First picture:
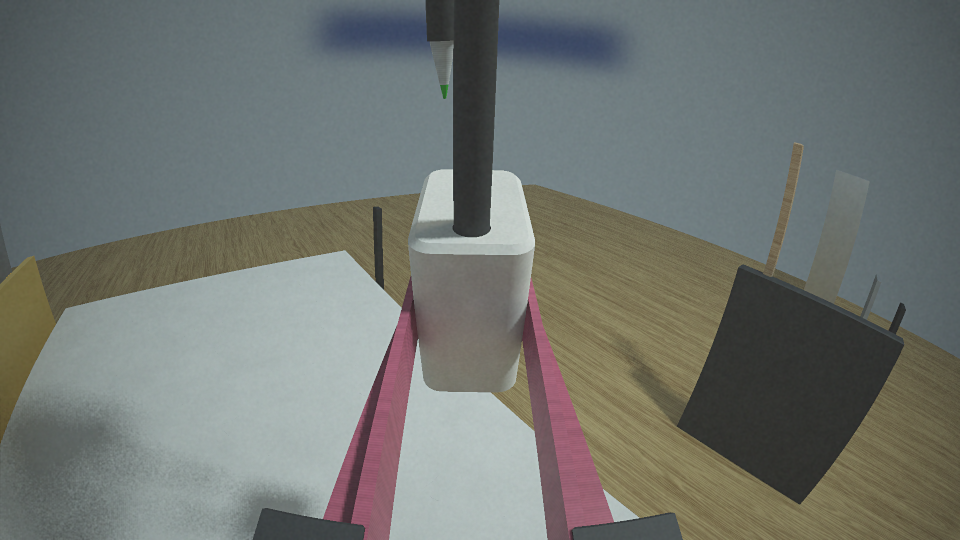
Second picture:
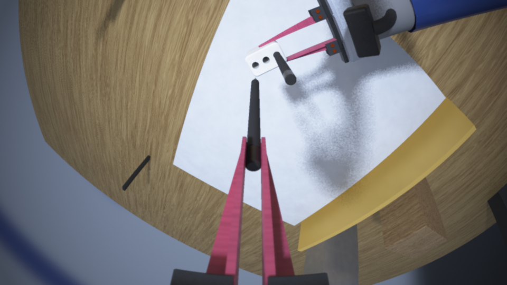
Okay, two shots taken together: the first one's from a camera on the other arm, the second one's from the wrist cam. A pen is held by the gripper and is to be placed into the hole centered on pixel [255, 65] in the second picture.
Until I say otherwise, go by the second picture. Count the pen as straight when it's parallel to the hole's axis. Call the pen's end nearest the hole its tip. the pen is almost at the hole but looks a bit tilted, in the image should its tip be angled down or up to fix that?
its tip should be angled down.

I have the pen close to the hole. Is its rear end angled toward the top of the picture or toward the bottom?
Bottom

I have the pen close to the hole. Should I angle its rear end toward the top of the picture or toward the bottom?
Top

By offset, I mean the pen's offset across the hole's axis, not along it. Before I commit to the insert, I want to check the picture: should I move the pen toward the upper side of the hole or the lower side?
Move it toward the upper side in the picture.

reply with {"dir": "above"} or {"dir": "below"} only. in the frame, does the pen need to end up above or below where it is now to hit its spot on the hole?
{"dir": "above"}
